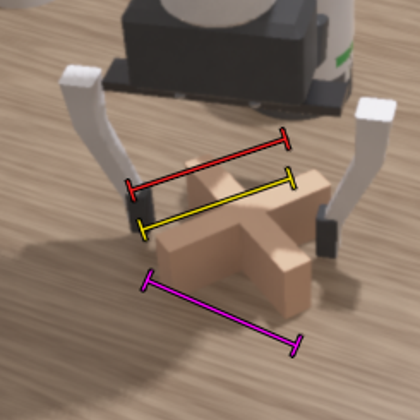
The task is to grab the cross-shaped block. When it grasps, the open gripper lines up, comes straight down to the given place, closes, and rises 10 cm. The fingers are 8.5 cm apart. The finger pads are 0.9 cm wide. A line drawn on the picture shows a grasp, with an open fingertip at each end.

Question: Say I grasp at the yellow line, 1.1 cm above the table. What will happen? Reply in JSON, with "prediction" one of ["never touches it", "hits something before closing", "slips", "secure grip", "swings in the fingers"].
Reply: {"prediction": "secure grip"}
